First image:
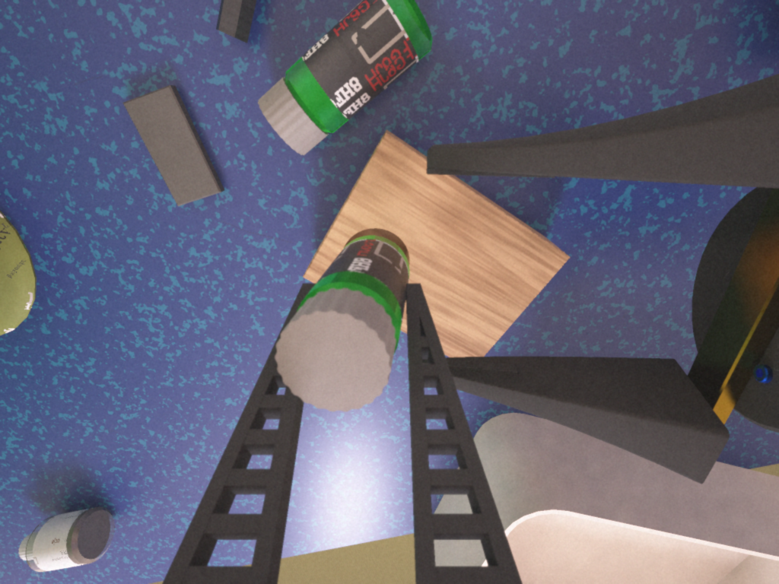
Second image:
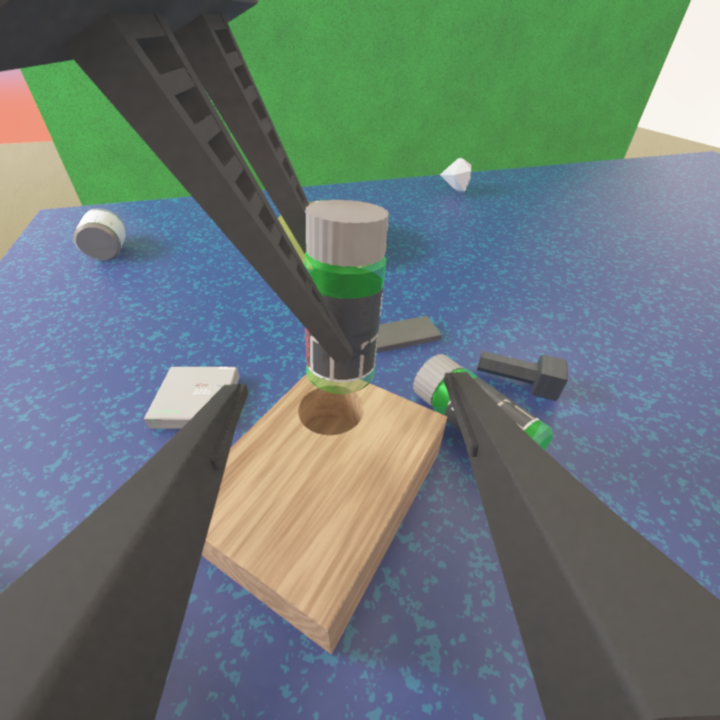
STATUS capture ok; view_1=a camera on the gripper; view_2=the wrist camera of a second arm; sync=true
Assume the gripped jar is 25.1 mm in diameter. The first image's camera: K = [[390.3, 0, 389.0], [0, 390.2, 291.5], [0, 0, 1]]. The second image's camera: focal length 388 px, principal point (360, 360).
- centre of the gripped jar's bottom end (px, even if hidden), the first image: (373, 269)
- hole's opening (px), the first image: (375, 261)
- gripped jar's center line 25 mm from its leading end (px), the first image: (361, 297)
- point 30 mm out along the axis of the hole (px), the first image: (372, 294)
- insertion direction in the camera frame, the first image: [0.00, -0.42, 0.91]
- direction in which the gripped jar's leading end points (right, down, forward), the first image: [0.10, -0.37, 0.92]
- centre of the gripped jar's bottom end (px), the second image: (340, 375)
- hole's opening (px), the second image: (331, 408)
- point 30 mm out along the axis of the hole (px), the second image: (328, 353)
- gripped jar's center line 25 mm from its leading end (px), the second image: (342, 317)
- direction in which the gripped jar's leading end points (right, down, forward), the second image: [-0.06, 0.81, 0.58]
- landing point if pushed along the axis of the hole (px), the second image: (341, 408)
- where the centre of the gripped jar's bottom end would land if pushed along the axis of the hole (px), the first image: (375, 251)

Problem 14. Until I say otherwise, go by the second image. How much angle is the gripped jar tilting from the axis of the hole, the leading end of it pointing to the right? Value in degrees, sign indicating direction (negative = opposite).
-3

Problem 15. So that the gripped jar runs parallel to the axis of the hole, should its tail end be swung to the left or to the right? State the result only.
left

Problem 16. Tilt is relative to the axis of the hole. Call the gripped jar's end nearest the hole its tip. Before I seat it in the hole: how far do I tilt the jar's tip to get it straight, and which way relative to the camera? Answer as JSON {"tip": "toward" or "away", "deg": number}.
{"tip": "away", "deg": 6}

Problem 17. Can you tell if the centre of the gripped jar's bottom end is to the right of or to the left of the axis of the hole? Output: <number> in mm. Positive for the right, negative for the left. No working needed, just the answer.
4.0

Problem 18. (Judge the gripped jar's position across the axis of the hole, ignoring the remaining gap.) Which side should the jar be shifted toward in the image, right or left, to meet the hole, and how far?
Left, 4.0 mm

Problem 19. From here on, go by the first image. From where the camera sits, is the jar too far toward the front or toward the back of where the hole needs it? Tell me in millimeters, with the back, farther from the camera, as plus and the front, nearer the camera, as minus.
-4.0 mm

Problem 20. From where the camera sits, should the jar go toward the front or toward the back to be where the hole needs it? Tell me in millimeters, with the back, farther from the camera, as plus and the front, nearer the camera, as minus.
+4.0 mm

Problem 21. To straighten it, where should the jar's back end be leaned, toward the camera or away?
It should be leaned away from the camera.

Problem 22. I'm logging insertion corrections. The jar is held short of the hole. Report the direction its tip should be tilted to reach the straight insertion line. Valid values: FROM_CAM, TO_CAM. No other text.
TO_CAM
